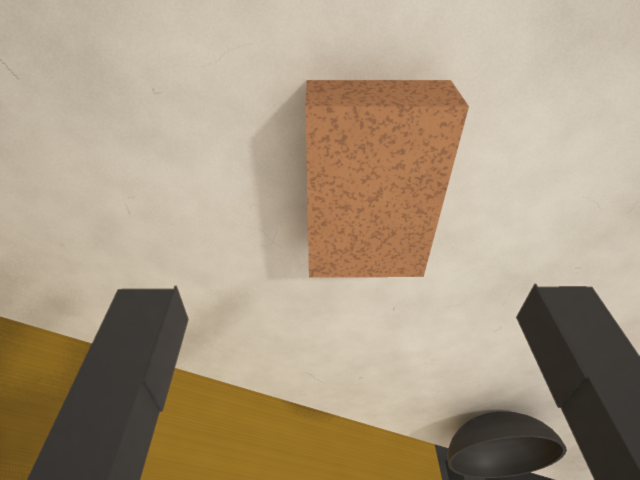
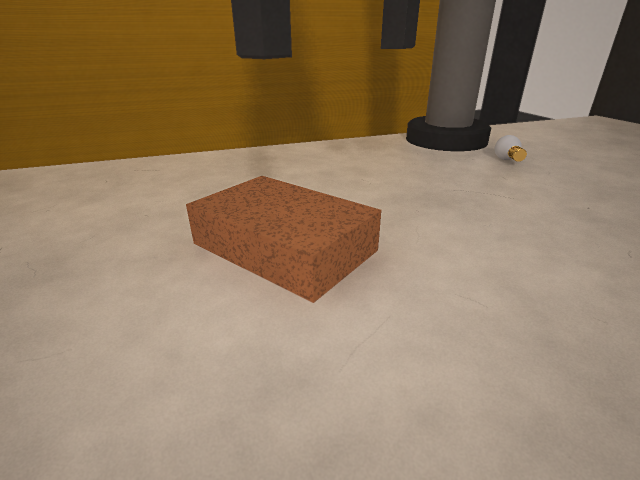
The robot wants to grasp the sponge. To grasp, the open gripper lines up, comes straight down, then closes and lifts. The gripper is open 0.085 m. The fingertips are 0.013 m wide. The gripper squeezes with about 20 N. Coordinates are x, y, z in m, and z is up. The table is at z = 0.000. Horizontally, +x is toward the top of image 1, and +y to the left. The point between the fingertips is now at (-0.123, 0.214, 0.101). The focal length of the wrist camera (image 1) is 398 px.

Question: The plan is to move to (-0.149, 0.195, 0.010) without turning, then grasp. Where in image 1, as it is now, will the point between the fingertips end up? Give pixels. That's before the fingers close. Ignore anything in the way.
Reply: (376, 182)

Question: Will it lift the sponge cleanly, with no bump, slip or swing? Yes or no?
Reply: Yes

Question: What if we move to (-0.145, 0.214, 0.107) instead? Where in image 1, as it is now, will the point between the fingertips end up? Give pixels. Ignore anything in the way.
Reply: (351, 368)
